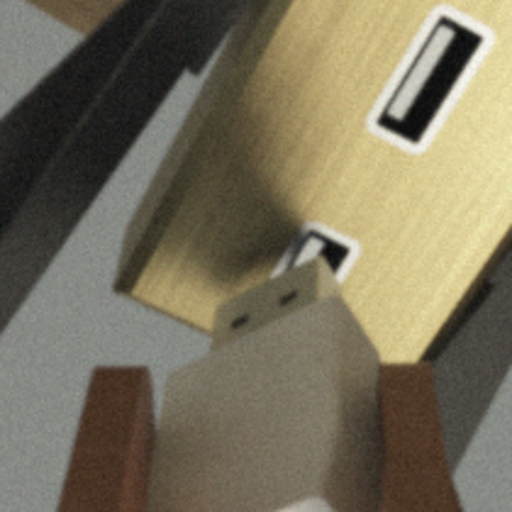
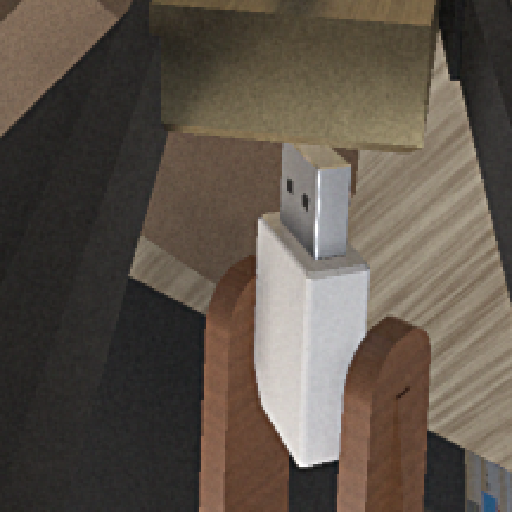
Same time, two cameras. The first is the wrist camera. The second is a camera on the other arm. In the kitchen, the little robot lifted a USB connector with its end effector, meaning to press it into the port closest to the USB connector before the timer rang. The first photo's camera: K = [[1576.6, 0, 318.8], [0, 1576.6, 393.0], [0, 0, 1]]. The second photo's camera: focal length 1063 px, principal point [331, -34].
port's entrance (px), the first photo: [302, 285]
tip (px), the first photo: [278, 296]
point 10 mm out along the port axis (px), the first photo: [300, 337]
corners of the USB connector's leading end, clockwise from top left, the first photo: [213, 305], [320, 252], [343, 288], [237, 339]
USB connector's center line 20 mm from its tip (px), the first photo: [269, 417]
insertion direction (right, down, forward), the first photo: [0.01, -0.55, 0.84]
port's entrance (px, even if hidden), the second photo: [298, 115]
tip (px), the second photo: [316, 149]
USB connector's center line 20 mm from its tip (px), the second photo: [309, 295]
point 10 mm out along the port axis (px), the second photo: [295, 189]
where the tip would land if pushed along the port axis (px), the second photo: [317, 117]
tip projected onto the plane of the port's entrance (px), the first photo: [279, 275]
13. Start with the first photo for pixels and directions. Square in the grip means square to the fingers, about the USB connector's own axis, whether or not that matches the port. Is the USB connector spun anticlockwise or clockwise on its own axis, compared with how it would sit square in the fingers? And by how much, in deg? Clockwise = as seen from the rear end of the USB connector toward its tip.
29.4° anticlockwise
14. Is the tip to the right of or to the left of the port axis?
left
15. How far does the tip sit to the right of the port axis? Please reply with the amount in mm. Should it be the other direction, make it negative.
-2.3
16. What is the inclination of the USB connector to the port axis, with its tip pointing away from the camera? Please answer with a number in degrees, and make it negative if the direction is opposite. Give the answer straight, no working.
-1.5
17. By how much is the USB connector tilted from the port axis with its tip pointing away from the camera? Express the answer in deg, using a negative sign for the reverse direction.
-1.5
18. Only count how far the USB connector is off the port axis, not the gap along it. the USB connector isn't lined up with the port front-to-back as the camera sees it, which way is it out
forward, toward the camera
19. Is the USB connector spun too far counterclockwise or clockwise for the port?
Clockwise
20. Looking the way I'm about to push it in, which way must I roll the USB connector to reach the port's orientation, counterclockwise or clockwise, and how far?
Counterclockwise, 31.3°.
